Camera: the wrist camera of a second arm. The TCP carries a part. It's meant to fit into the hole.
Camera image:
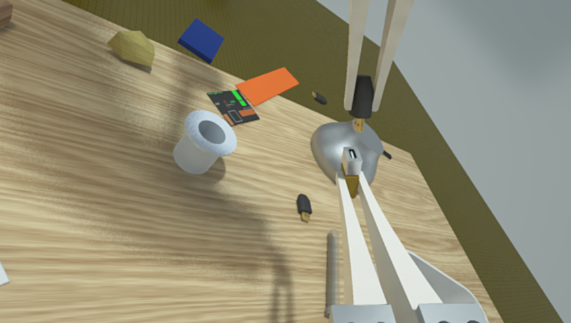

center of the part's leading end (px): (358, 130)
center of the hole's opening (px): (352, 153)
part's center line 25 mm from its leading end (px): (363, 76)
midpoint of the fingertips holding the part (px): (360, 108)
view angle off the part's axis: 76 degrees
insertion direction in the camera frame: [-0.01, 0.83, 0.56]
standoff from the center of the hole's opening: 10.6 mm
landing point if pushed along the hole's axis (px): (355, 149)
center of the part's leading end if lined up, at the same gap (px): (355, 134)

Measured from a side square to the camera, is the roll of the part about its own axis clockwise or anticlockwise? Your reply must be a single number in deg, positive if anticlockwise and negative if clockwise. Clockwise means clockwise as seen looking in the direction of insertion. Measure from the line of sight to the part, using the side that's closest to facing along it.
22

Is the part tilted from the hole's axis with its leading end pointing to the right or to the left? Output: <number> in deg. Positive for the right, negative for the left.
4

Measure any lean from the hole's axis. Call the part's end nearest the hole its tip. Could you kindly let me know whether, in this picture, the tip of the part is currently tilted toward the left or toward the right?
The tip is tilted toward the right.

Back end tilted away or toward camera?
away

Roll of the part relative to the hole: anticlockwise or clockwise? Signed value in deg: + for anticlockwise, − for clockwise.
7

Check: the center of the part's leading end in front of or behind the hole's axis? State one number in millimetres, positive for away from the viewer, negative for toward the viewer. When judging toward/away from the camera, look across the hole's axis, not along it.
4.2

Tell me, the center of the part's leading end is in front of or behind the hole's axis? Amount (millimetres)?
behind, 4.2 mm
